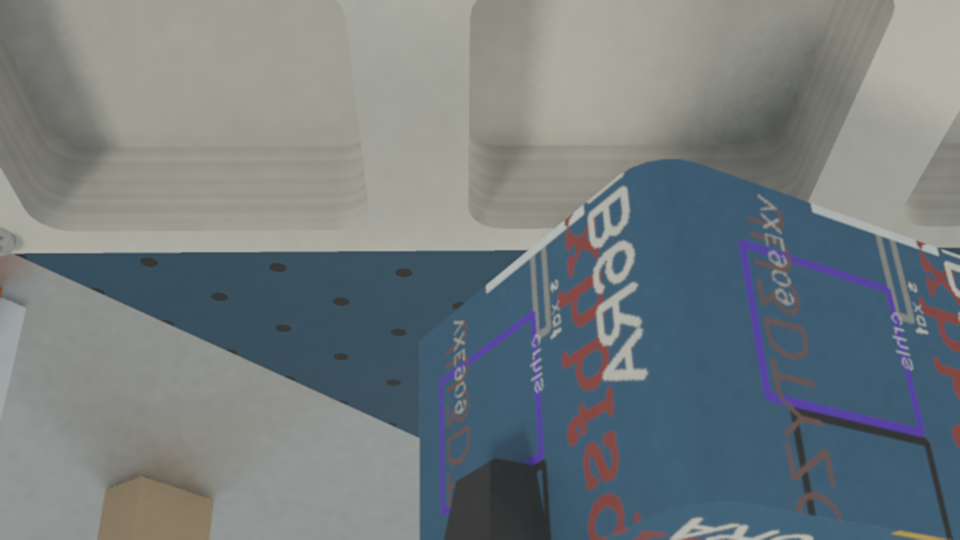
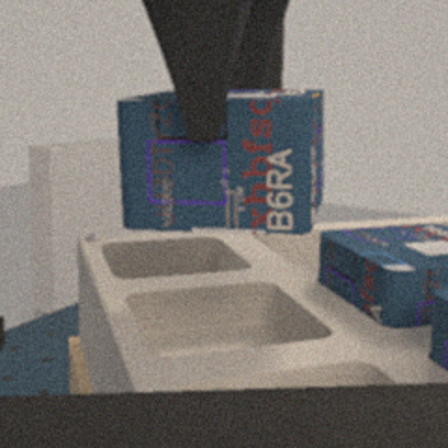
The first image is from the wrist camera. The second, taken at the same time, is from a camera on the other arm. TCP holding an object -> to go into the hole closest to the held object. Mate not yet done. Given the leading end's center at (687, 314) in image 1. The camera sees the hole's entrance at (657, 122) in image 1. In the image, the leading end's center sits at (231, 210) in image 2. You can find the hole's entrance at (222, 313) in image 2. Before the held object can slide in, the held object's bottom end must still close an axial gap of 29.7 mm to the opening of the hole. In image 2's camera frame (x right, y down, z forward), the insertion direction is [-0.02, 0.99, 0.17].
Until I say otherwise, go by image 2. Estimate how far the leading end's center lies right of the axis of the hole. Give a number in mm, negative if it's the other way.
+2

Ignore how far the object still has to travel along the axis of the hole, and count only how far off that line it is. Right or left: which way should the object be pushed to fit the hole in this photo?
It should be pushed to the left.

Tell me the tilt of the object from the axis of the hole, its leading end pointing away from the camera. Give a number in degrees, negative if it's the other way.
+1.5

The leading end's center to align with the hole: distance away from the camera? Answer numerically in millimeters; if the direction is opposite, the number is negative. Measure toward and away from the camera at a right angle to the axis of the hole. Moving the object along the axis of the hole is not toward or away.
-1

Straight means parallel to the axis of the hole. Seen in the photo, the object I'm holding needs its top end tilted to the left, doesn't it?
No

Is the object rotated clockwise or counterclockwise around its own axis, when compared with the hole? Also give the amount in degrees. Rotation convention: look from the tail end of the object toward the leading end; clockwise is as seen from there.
Clockwise, 29.8 degrees
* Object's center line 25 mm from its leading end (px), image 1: (716, 530)
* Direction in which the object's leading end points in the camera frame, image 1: [-0.03, -0.87, 0.49]
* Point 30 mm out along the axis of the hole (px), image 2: (224, 209)
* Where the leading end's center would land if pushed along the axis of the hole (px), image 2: (229, 313)
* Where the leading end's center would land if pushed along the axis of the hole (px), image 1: (660, 112)
